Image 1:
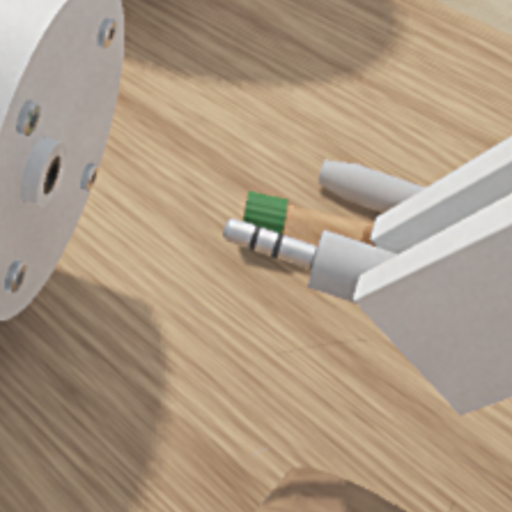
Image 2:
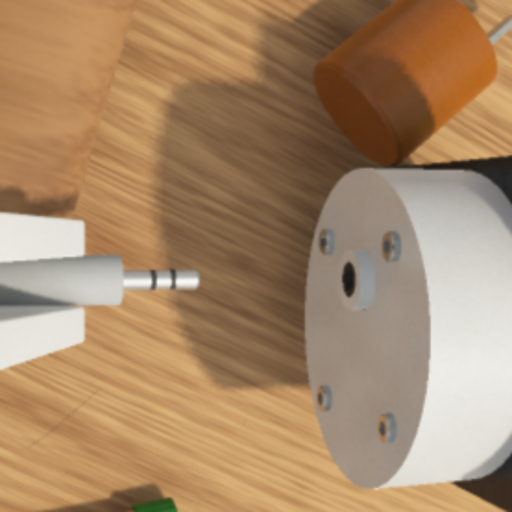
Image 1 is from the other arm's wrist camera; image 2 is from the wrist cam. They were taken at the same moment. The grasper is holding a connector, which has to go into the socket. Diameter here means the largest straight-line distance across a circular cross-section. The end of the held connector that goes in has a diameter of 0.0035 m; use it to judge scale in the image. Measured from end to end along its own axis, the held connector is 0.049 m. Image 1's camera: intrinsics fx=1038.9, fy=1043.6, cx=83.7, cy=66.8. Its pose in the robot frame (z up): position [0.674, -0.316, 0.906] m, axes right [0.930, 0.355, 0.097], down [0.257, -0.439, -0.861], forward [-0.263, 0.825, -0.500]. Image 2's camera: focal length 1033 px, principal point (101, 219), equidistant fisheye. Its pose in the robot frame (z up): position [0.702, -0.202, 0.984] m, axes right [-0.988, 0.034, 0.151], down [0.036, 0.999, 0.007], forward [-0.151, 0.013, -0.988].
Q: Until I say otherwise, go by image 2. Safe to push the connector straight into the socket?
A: No. Move the connector 1.3 mm farther from the camera. Then push it straight in.

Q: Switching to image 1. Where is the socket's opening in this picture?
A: (52, 175)

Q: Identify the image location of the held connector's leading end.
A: (225, 228)

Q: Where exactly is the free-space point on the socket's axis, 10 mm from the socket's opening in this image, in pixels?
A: (109, 194)

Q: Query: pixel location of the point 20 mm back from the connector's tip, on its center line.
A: (356, 272)

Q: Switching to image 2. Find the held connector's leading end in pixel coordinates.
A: (197, 279)

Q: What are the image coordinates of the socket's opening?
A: (349, 279)

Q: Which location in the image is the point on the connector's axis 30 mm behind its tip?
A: (26, 280)

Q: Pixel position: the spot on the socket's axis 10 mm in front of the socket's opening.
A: (298, 280)

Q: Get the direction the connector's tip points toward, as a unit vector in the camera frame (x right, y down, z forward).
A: [0.99, 0.00, 0.15]

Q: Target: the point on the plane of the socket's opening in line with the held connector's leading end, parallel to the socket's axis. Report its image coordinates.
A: (351, 276)

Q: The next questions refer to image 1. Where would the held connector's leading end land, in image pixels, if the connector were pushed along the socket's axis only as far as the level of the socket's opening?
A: (51, 170)
